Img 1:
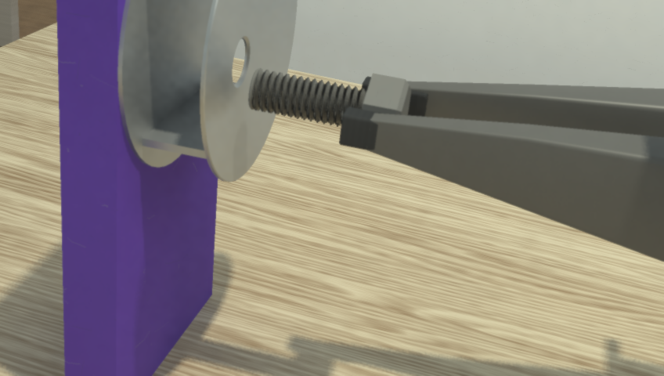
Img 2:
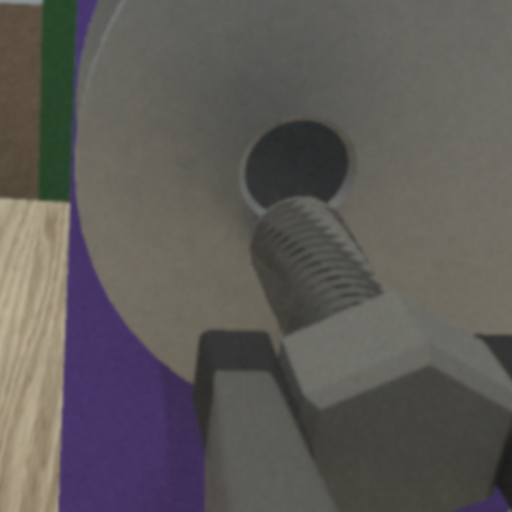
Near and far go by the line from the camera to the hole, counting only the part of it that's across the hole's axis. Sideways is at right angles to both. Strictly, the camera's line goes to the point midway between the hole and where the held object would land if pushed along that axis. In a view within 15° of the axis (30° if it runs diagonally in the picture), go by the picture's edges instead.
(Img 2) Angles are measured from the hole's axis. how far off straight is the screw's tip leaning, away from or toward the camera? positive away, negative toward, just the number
-2°

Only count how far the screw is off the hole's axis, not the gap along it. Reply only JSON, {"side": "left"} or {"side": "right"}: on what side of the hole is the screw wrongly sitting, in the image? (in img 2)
{"side": "left"}

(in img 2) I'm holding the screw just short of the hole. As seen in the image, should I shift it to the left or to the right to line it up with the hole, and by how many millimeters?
To the right, 4.8 mm

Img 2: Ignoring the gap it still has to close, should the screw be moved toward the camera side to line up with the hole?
Yes

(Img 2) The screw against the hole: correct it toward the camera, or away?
toward the camera
